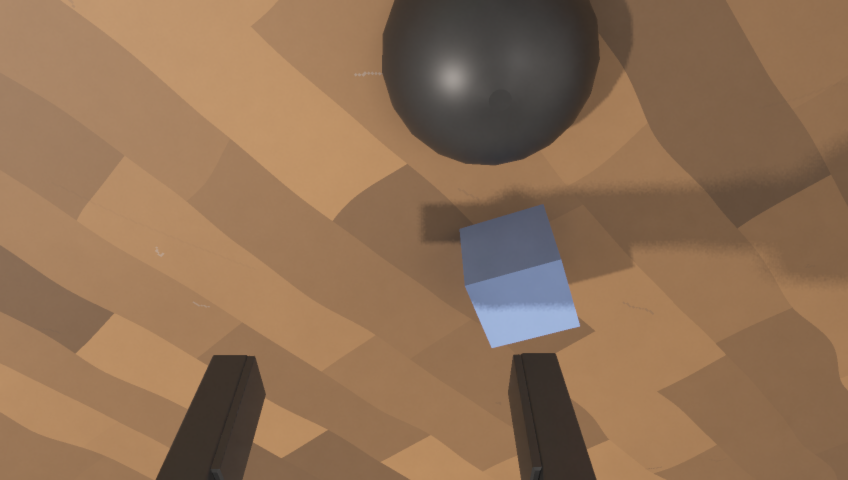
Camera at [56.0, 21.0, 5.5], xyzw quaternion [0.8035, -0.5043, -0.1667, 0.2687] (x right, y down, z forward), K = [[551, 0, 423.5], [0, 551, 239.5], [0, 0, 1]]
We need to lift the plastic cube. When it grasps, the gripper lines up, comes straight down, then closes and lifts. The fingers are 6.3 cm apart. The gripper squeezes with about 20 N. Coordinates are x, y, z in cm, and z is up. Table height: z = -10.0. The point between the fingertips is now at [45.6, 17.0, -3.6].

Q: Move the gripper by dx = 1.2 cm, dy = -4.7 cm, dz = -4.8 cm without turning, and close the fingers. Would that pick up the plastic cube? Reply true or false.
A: true

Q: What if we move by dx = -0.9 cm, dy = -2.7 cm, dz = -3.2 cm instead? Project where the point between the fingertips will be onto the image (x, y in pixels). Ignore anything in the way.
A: [455, 335]

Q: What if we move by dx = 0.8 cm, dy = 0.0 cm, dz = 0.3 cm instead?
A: [397, 363]

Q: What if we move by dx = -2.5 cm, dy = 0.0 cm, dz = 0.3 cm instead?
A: [348, 437]

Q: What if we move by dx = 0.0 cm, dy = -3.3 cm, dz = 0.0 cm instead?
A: [498, 408]

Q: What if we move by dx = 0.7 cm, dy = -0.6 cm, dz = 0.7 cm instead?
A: [417, 386]

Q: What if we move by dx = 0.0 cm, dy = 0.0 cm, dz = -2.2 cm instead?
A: [389, 313]

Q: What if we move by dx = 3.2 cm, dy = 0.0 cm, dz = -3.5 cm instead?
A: [439, 202]
